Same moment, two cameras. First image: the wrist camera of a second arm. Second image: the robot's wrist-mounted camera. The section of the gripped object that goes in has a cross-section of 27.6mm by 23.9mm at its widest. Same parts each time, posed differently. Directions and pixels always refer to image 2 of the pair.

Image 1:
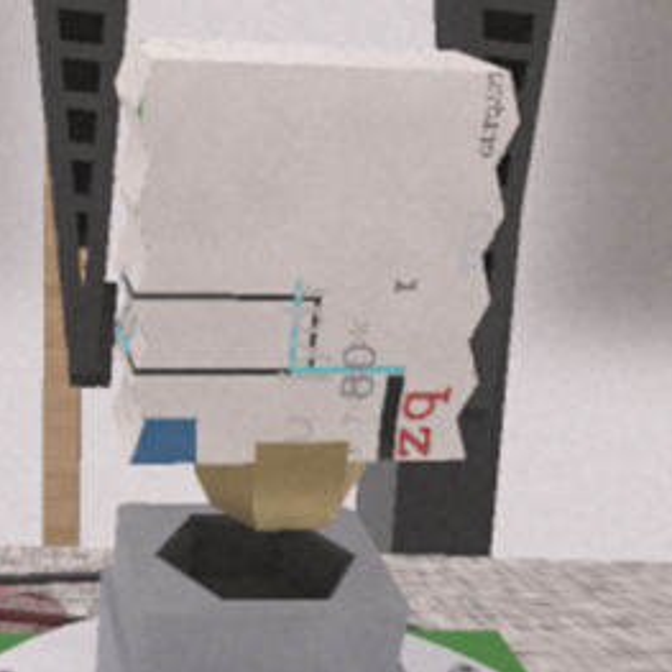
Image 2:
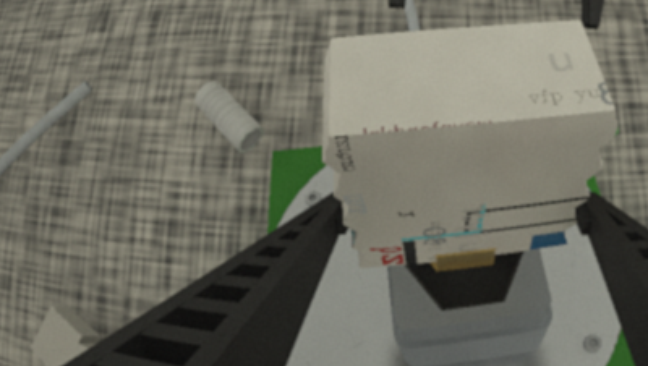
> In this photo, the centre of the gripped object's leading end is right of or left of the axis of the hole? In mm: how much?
Left, 1.8 mm
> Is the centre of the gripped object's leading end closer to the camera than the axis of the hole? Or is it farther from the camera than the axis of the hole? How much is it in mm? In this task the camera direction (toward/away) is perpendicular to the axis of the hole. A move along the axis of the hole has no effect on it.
Farther, 2.3 mm
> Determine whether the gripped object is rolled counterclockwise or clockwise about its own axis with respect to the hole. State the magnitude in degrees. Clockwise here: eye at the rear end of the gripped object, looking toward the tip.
0°
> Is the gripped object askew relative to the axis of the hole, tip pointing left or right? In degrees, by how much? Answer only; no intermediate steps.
Left, 3°
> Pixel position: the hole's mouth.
[465, 257]
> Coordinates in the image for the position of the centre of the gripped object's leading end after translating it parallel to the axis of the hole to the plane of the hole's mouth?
[458, 250]

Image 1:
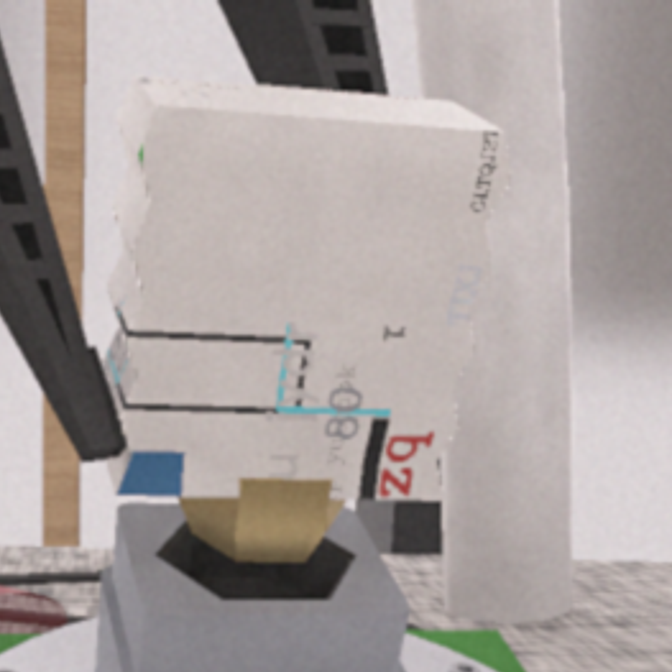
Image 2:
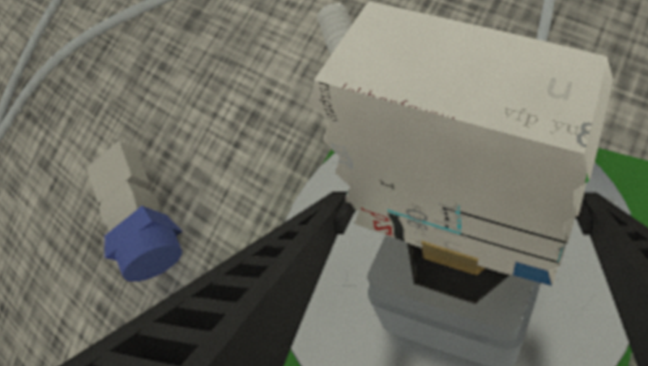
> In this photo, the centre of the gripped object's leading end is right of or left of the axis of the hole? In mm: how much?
Right, 1.0 mm
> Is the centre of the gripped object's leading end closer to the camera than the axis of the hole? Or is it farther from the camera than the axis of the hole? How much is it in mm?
Farther, 1.0 mm
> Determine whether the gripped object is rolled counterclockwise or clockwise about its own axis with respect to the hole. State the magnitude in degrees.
0°
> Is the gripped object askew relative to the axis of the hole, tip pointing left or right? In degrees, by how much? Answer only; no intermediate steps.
0°
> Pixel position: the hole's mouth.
[462, 246]
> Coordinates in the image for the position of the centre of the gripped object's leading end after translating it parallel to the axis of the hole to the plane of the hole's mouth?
[466, 243]

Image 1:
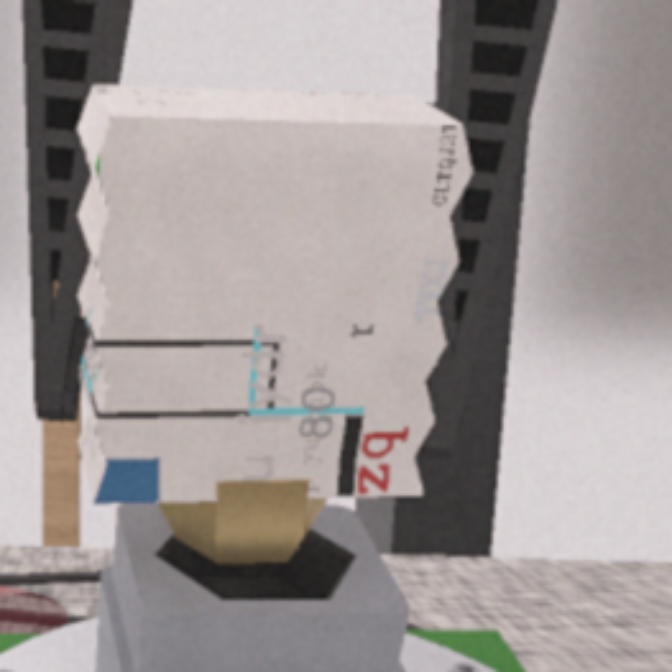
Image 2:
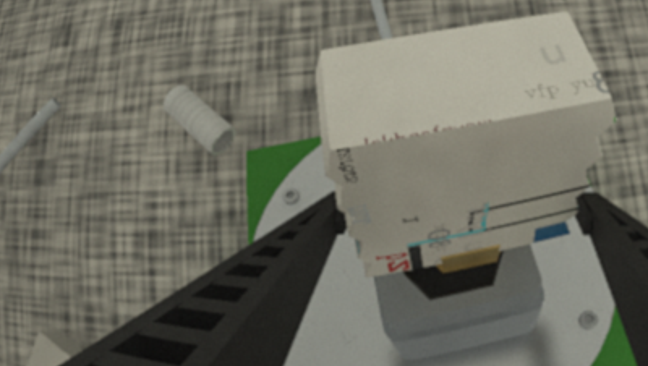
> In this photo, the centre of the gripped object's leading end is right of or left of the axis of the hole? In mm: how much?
Right, 3.0 mm
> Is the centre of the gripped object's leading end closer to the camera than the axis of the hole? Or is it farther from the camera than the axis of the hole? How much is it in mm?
Farther, 0.6 mm
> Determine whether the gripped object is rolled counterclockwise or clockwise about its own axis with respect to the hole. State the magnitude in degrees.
0°
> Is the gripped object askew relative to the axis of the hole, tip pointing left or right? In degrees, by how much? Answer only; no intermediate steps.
Left, 3°
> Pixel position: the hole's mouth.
[448, 243]
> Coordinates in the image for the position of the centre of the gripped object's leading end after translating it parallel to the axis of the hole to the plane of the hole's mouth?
[459, 240]

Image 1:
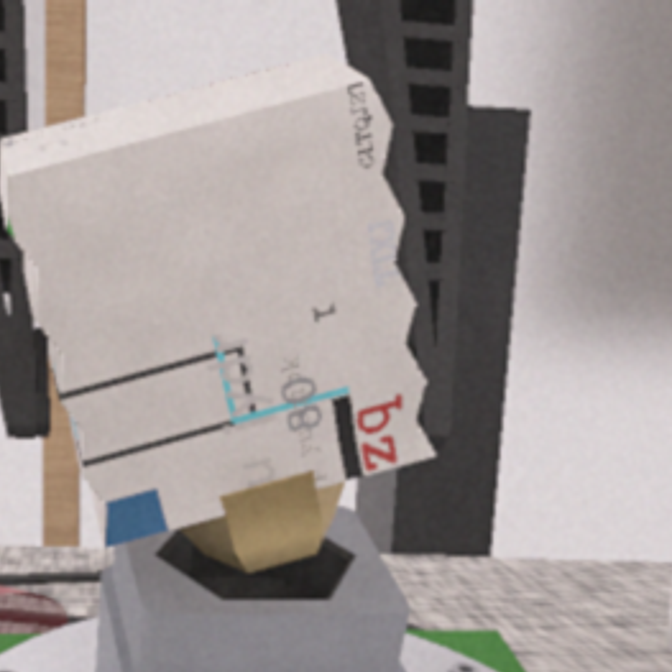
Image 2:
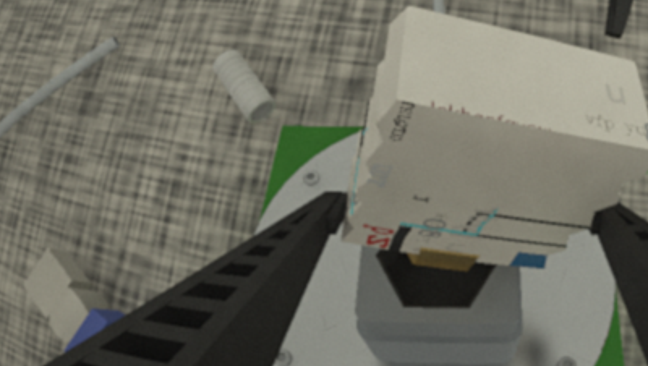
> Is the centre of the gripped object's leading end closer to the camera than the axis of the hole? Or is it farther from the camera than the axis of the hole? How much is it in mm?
Farther, 4.1 mm
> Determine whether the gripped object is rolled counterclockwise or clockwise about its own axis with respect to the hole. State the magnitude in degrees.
0°
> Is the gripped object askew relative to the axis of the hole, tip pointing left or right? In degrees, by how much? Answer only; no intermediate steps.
Left, 18°
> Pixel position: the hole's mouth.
[437, 256]
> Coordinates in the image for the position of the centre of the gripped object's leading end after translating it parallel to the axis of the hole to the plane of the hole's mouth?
[437, 243]

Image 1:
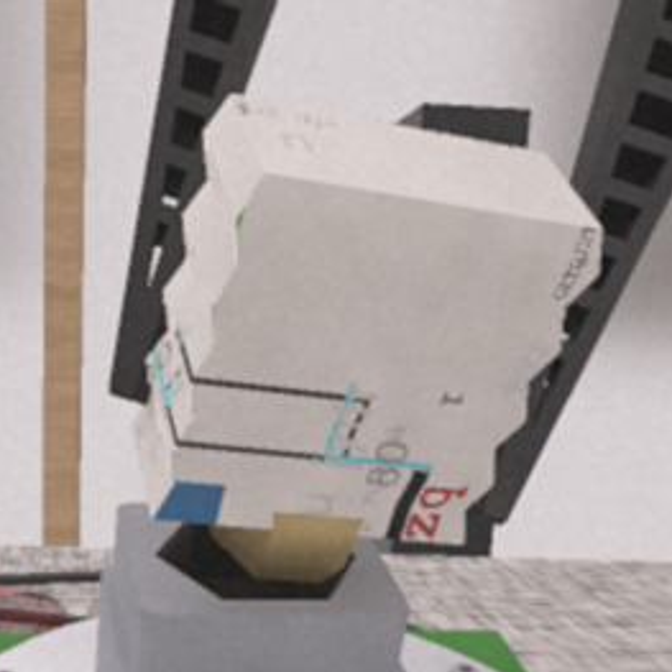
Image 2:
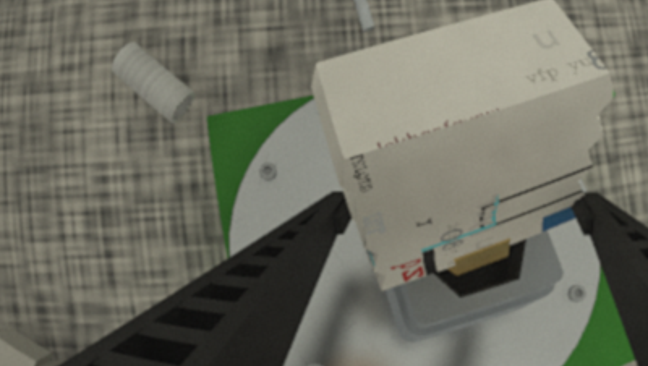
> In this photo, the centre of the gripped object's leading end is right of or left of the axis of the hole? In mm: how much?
Left, 2.7 mm
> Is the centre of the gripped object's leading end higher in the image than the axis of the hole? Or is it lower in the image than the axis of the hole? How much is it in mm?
Lower, 0.4 mm
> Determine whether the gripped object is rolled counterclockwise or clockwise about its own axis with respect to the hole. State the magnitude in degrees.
Counterclockwise, 2°
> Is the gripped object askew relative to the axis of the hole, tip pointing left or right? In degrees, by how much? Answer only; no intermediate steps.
Right, 10°
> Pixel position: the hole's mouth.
[472, 237]
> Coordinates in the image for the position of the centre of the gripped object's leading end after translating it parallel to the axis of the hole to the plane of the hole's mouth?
[462, 238]

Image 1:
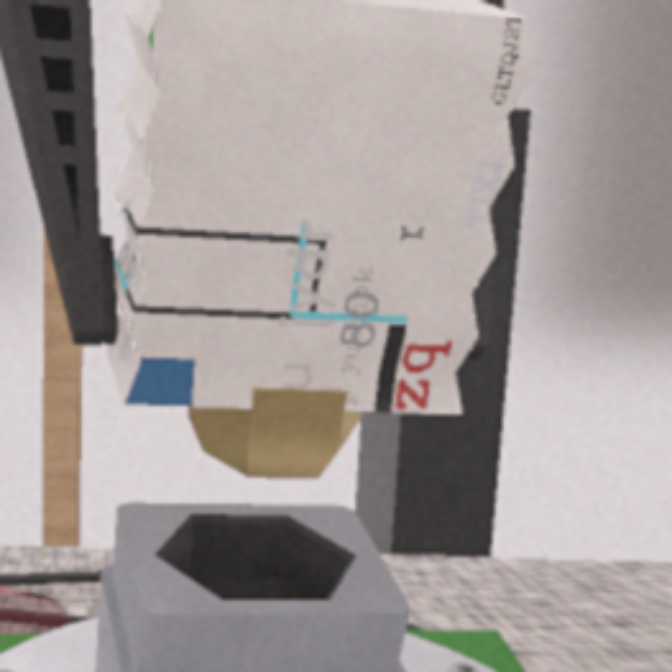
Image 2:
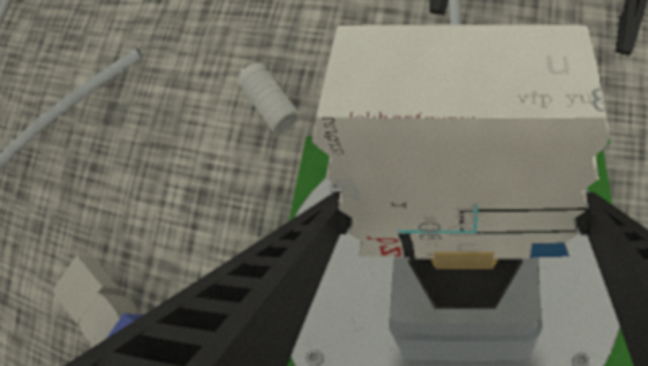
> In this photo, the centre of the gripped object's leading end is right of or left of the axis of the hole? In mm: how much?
0.0 mm
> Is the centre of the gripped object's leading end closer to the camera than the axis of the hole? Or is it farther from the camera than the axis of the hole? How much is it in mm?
0.0 mm
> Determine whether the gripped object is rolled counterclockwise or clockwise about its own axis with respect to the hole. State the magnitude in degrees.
0°
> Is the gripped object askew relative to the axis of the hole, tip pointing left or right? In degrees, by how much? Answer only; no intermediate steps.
0°
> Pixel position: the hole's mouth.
[465, 262]
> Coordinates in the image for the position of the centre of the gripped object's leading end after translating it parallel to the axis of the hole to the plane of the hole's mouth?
[465, 262]
